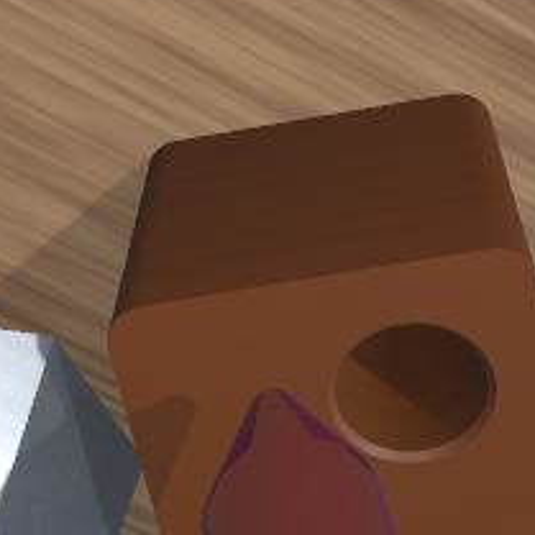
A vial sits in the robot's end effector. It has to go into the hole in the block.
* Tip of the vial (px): (271, 405)
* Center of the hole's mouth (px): (412, 394)
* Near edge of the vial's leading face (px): (270, 388)
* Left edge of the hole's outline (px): (335, 397)
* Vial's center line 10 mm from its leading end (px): (287, 484)
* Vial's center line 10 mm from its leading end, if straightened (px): (268, 487)
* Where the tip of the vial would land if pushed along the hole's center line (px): (274, 333)

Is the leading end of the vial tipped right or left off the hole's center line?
Left

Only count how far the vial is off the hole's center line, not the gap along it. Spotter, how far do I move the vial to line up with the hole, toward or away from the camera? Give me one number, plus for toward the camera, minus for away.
-8.0 mm

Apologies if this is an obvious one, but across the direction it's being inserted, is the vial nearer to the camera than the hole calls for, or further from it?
nearer

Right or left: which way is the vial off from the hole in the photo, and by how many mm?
Left, 13.6 mm

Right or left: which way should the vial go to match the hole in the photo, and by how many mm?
Right, 13.6 mm
